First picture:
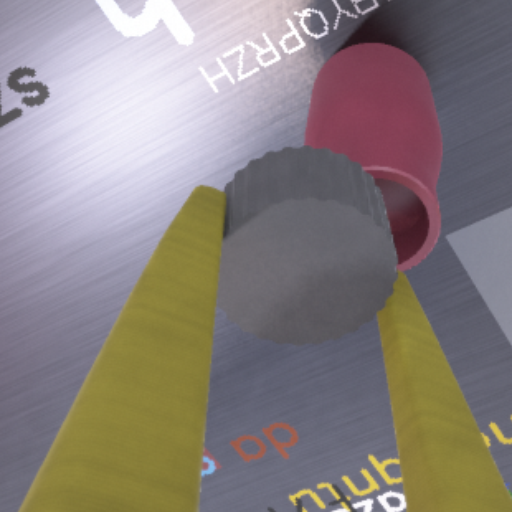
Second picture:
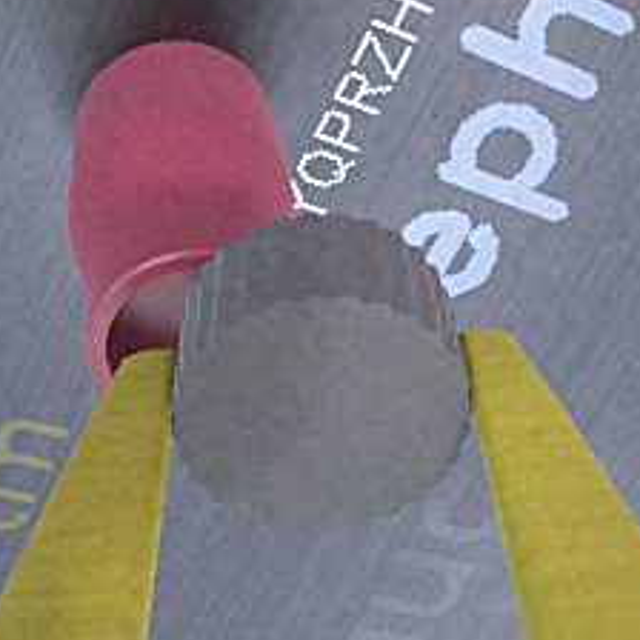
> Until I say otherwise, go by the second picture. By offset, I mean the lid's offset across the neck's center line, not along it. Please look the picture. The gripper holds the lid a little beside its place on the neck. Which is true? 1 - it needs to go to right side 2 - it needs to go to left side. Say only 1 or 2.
2

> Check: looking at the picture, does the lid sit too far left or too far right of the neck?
Too far right

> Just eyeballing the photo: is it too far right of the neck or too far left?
It's too far right.

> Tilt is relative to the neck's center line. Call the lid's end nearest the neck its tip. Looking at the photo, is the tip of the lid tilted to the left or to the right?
To the right.

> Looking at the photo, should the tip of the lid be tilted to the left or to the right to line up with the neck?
To the left.

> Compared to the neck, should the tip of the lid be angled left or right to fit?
Left.

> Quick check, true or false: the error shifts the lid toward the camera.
True

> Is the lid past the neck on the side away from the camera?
No

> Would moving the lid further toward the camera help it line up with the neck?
No
